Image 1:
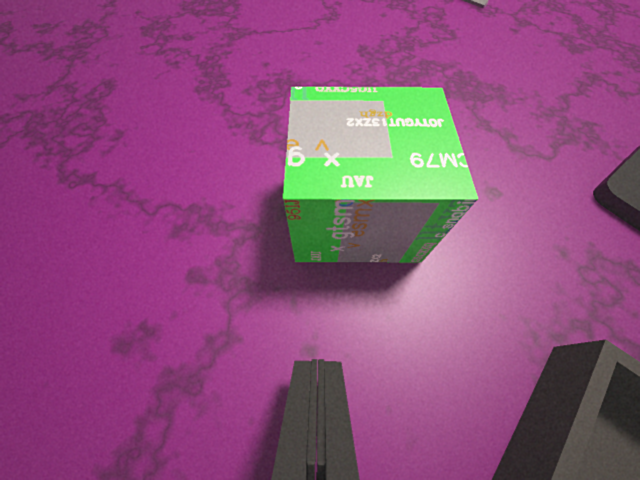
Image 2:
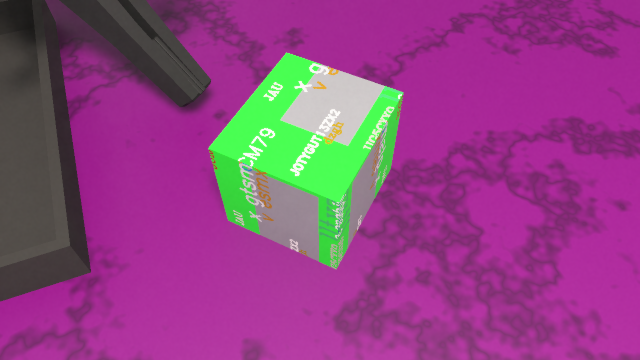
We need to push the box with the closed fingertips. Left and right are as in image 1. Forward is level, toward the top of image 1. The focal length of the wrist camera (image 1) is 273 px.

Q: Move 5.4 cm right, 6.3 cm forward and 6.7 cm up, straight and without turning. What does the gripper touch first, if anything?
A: Nothing

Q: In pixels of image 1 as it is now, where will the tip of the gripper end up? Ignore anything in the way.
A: [523, 105]

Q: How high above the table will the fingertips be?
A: 8.1 cm

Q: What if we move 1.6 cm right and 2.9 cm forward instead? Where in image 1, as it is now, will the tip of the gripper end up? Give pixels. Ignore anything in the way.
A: [355, 298]

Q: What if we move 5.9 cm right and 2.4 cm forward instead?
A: [459, 311]

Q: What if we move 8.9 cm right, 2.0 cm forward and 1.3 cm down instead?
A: [512, 325]

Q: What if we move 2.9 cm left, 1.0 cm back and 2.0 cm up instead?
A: [217, 413]
